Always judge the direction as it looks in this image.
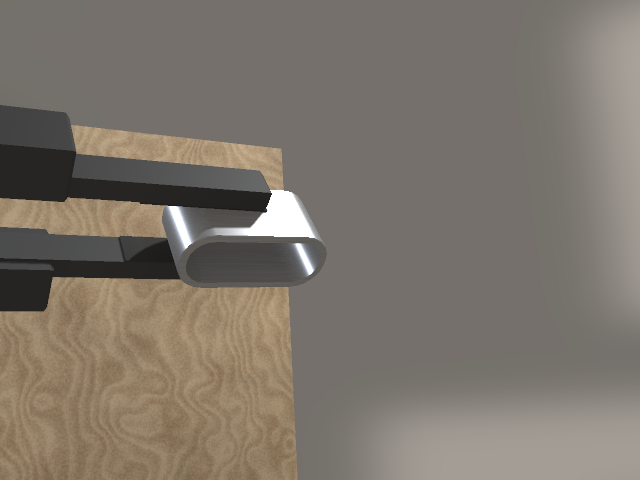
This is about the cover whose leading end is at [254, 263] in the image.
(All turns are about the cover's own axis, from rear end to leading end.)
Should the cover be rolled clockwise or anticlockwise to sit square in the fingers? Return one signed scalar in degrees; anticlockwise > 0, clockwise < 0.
-2
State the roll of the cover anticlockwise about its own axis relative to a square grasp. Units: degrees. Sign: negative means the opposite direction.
2
